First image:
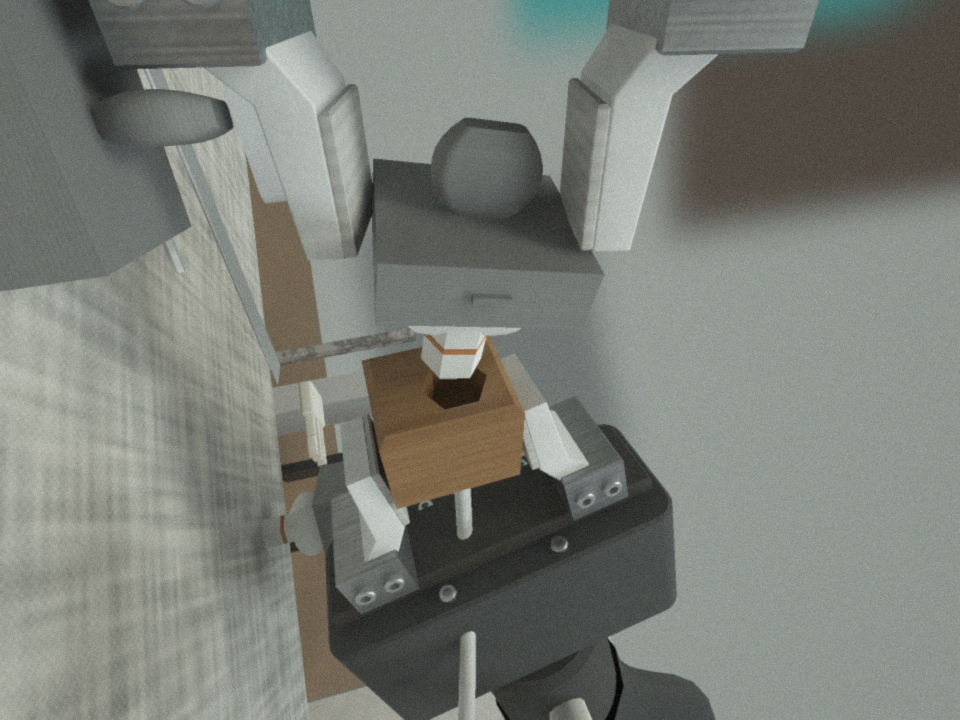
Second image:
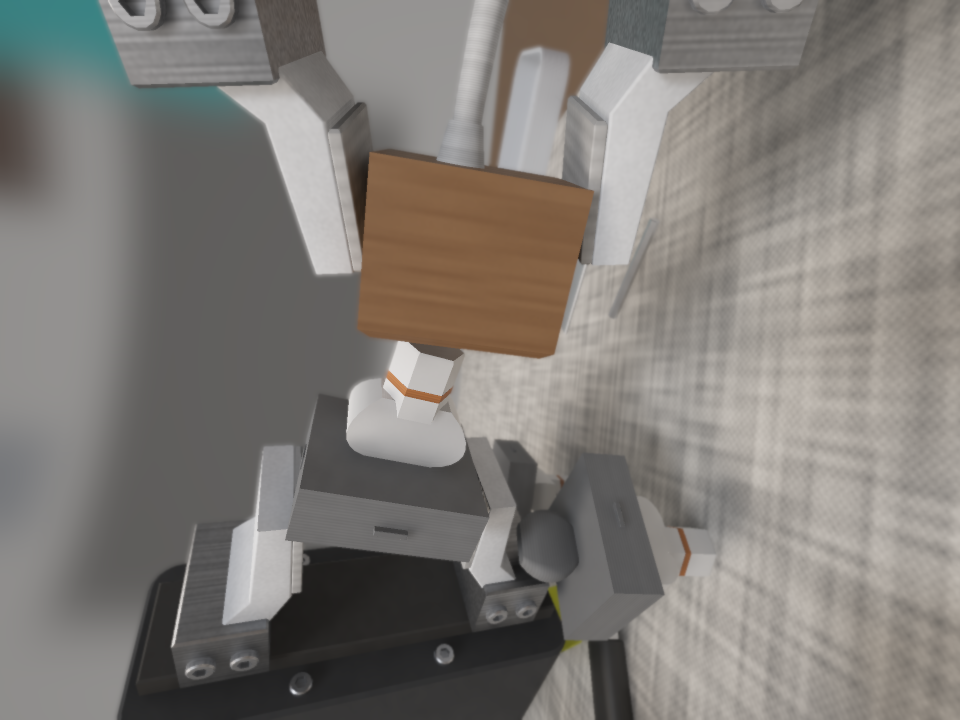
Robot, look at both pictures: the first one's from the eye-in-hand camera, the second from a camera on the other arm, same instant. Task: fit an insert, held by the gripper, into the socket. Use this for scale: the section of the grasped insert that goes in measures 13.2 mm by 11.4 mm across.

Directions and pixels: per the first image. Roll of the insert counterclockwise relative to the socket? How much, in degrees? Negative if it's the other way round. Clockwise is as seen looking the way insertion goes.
-8

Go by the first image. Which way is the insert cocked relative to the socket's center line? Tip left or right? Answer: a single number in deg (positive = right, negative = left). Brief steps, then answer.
Tip at [451, 359]
30 mm back along its center line: [473, 241]
If it were straight, that would be at [441, 242]
The difference has a component of 32.5 px right
At about 5.71 px/mm, that's 32.5 / 5.71 = 5.7 mm
Its tail end leans asin(5.7 / 30) = 11° that way, so its tip points left
So: -11

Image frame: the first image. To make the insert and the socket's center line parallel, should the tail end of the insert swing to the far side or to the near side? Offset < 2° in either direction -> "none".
none

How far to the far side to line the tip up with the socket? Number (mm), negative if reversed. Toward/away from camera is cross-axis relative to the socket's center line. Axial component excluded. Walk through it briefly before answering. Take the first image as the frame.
The first image: tip at [451, 359], socket at [454, 382]
The second image: tip at [433, 344], socket at [438, 325]
Let g be the gap along the axis, d the offset away from the first image's camera, and s the offset to the right in the first image
s ≈ -0.3 mm
In the first image it looks 5.0 mm out along the axis: 0.65 g + 0.76 d = 5.0
In the second image it looks 3.7 mm out along the axis: 0.94 g - 0.33 d + 0.08 s = 3.7
Solving: g = 4.8 mm, d = 2.5 mm
So: -2.5
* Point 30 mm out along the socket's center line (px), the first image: [445, 273]
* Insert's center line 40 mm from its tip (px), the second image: [375, 508]
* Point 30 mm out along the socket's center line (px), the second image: [418, 463]
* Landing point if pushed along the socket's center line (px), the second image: [437, 320]
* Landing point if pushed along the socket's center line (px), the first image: [452, 374]
